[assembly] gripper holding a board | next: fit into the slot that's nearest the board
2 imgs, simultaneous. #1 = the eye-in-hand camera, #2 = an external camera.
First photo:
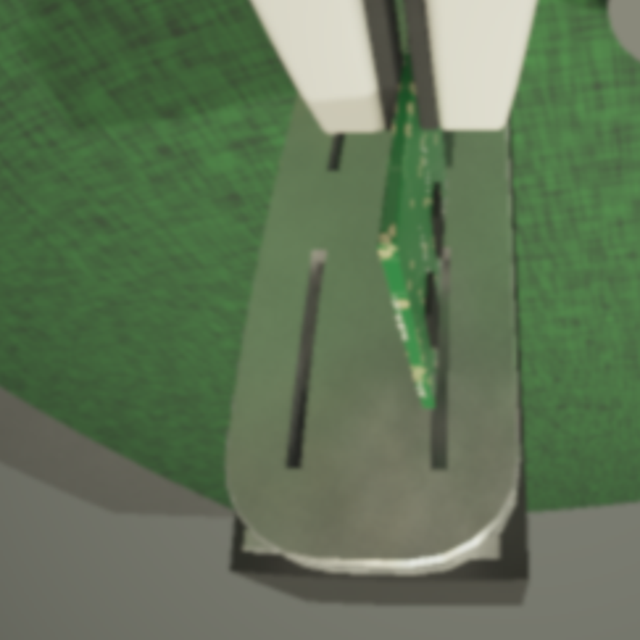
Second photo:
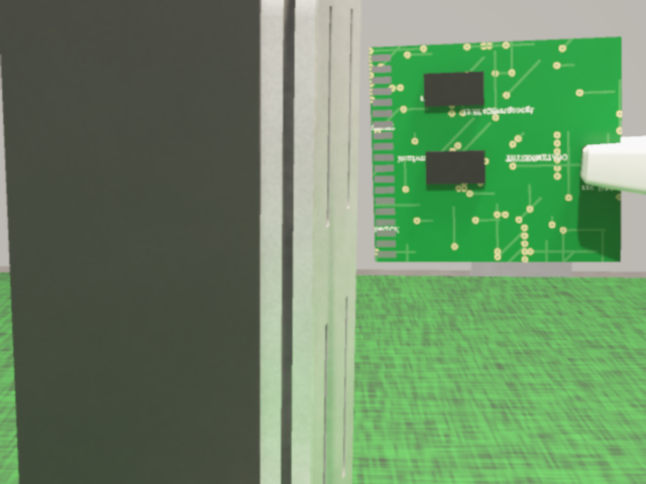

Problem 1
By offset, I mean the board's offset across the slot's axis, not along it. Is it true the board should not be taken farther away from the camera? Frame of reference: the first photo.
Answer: Yes

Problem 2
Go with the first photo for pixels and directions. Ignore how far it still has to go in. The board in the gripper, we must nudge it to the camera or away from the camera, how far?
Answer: To the camera, 6.7 mm.

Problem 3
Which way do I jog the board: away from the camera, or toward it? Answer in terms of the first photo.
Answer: toward

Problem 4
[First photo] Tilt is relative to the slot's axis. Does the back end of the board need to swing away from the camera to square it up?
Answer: Yes

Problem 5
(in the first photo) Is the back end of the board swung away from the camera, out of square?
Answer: No

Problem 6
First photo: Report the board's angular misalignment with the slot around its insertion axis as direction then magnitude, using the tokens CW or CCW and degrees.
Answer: CW 2
